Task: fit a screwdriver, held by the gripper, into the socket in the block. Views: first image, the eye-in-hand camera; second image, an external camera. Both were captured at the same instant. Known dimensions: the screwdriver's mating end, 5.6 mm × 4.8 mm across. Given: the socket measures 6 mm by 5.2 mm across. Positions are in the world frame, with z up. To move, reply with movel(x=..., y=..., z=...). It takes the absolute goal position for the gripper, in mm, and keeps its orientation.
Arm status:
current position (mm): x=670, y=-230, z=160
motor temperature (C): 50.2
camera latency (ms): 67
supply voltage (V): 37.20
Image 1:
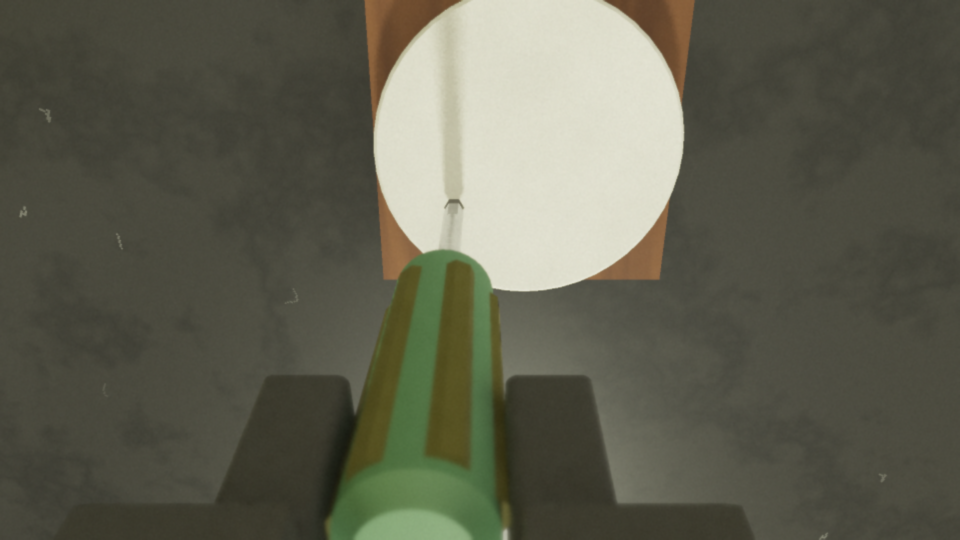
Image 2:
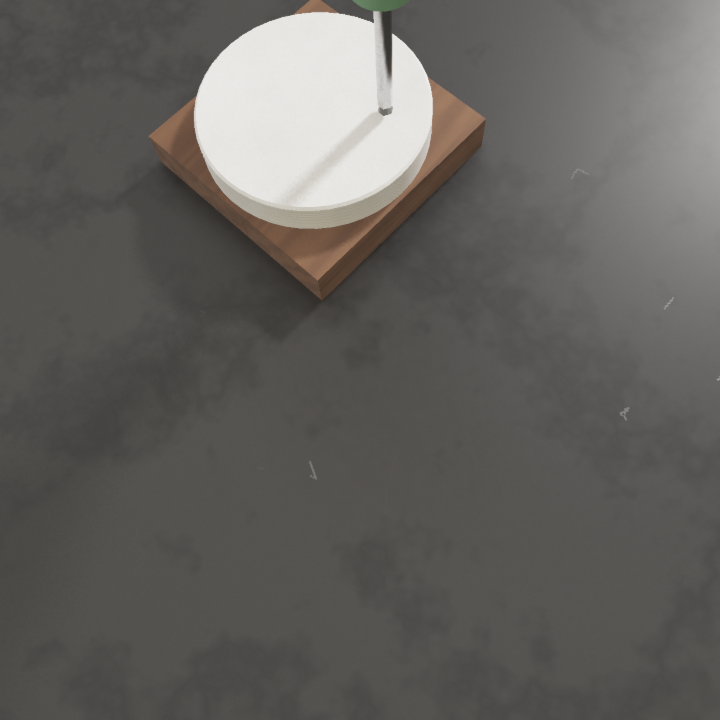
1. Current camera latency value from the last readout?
67 ms
